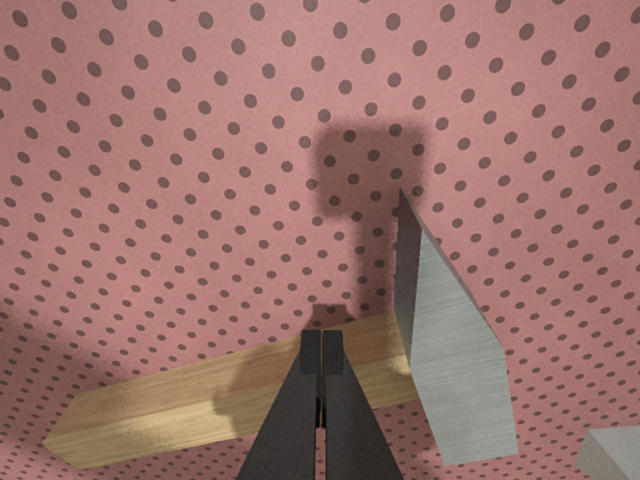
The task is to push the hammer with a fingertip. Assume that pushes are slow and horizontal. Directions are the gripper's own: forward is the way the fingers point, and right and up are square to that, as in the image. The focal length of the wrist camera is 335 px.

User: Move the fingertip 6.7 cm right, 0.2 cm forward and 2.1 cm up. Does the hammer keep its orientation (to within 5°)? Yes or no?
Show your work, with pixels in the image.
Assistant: The push goes from (321, 347) to (536, 303).
In the image, it goes mostly right.
The center of mass is at (427, 362). Projected to the push's height, it's at (433, 381).
The push's line passes above the center of mass.
Pushing right, above the center of mass, turns it clockwise.
Answer: No
